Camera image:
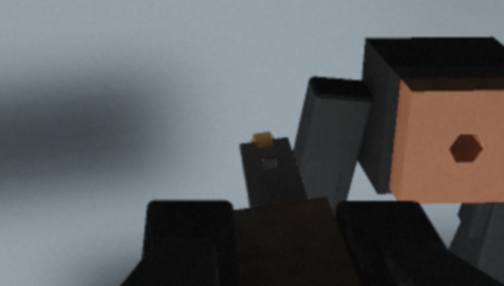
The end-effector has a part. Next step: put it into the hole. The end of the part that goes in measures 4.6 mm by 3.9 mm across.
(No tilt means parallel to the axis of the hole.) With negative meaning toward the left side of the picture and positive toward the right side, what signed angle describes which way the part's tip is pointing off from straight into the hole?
+4.6°
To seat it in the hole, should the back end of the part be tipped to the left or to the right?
right
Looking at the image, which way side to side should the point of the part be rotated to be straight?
Left
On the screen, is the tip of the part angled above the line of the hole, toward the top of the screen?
No
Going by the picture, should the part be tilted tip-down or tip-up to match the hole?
tip-up
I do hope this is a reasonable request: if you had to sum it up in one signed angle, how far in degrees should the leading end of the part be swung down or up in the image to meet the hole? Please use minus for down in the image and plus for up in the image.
+5.0°
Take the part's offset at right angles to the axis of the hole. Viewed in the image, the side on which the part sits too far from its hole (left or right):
Left
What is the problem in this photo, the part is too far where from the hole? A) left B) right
A
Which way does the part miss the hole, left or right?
left
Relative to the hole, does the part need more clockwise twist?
Yes.
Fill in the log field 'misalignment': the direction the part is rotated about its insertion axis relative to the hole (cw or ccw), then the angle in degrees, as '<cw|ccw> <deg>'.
ccw 9.0
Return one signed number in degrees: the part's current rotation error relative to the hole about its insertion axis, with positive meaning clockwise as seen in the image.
-9.0
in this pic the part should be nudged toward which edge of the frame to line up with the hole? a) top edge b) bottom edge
b
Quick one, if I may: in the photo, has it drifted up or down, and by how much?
Up, 3.2 mm
